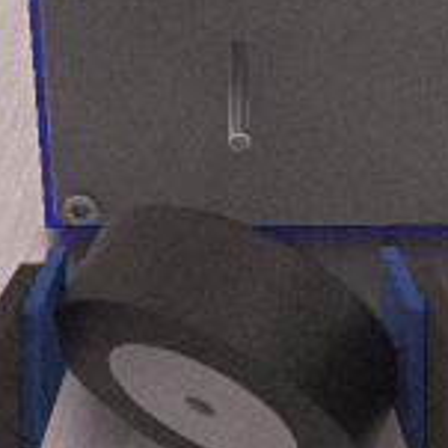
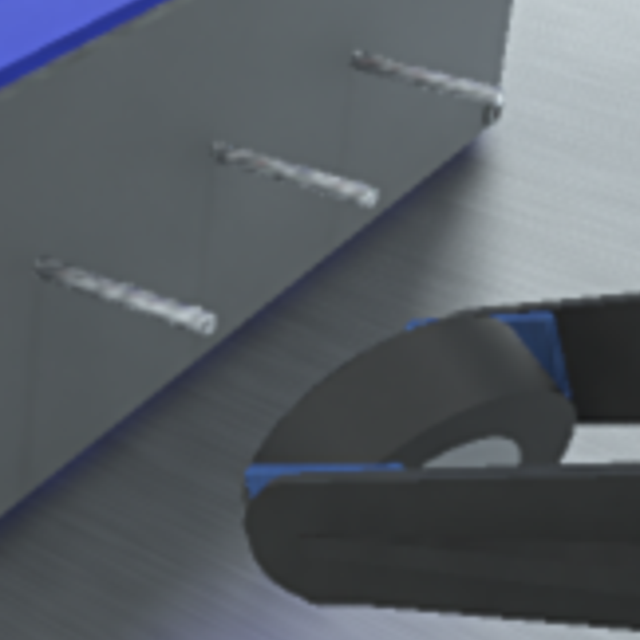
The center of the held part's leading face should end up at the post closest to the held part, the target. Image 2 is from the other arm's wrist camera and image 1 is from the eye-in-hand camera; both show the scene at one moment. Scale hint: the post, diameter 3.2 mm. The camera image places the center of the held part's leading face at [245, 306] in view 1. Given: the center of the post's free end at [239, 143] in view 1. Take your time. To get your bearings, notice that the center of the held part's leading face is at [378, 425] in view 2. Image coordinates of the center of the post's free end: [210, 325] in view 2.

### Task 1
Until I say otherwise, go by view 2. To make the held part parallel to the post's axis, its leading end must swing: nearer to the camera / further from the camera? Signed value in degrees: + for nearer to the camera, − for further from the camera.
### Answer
10.5
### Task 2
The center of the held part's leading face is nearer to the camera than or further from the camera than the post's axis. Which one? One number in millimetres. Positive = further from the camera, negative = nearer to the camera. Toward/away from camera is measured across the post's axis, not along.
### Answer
4.3
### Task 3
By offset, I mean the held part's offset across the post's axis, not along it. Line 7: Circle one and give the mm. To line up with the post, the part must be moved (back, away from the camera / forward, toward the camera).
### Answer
Forward, toward the camera, 4.3 mm
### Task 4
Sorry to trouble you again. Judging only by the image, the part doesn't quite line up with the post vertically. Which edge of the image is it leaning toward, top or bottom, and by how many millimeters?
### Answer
Bottom, 5.5 mm
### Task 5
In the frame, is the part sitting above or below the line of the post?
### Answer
Below
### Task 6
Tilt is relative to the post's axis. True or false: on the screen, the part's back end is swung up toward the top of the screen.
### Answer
False
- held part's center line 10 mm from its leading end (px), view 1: [214, 376]
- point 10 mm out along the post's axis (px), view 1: [240, 184]
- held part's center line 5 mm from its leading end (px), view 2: [398, 453]
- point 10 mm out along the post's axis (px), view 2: [273, 346]
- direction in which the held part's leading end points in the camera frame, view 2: [-0.46, -0.75, 0.48]
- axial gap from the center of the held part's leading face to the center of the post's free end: 26.5 mm
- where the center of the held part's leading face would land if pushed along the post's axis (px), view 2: [210, 366]
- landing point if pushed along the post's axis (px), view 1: [242, 180]
